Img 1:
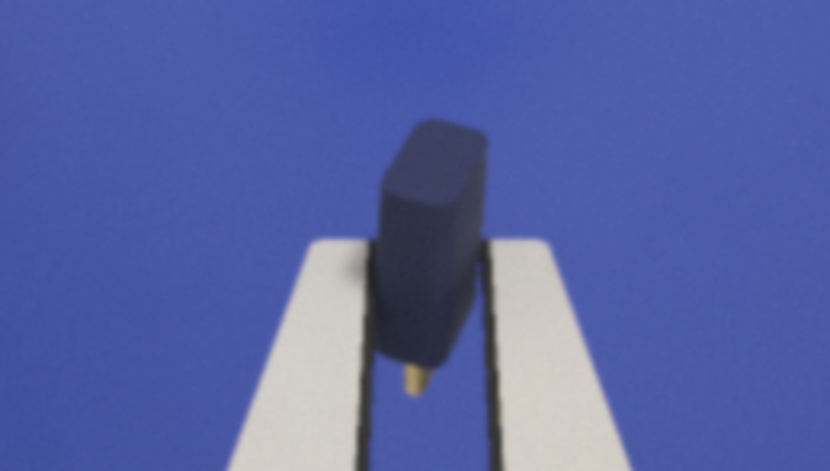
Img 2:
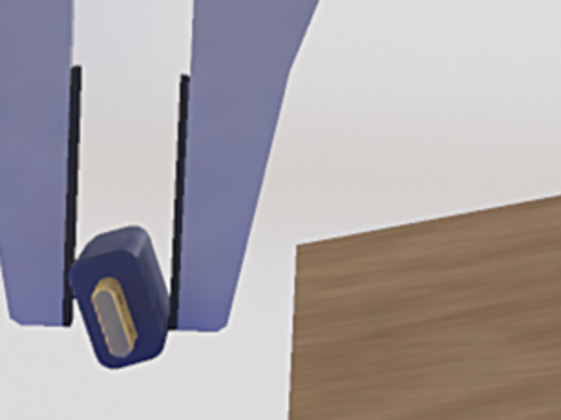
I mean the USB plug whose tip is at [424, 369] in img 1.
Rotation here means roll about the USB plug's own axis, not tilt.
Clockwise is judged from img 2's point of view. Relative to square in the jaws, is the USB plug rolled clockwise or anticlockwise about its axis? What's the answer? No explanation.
anticlockwise
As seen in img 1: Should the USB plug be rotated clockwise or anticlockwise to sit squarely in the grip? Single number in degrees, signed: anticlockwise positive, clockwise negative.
19.7
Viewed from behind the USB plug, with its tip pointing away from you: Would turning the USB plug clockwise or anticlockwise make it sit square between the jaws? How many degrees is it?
anticlockwise, 19.7°
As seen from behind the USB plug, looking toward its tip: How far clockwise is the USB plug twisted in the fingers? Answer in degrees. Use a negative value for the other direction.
19.7
